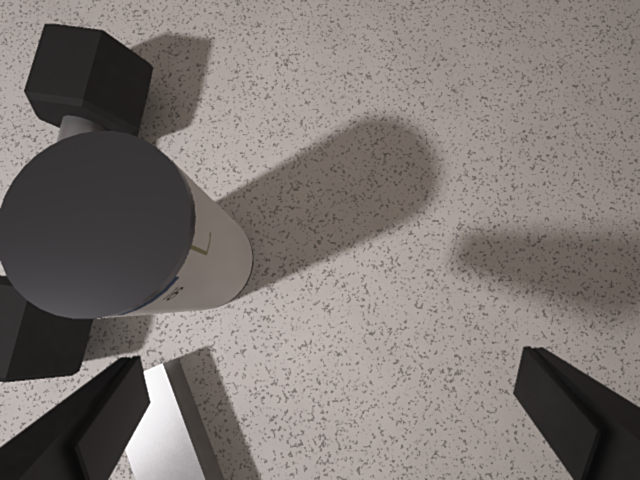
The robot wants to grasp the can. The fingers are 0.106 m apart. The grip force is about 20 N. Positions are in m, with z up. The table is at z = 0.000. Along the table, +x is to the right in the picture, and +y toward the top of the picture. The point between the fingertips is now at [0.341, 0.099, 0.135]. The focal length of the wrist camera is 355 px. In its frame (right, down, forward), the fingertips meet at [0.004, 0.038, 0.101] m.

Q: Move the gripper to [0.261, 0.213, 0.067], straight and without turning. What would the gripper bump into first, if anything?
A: The can
